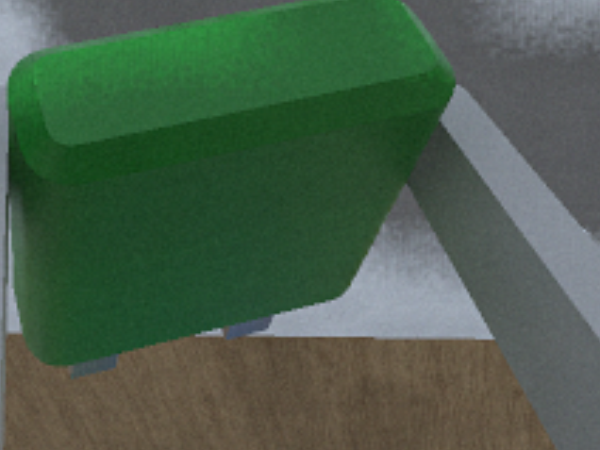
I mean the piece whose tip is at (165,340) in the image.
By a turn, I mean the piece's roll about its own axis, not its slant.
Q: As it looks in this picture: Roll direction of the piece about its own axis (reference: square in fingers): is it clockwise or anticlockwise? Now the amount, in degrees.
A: Anticlockwise, 13°
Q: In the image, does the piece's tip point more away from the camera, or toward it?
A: Away
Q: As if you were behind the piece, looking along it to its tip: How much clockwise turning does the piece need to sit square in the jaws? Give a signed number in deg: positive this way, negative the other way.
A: 13
